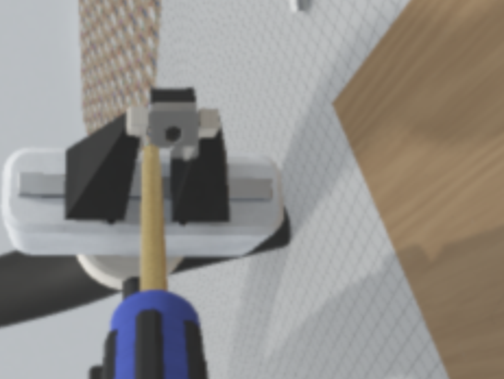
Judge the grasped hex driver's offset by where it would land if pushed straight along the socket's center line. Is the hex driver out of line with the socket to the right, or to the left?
left
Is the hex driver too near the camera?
Yes
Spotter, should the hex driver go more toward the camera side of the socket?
No
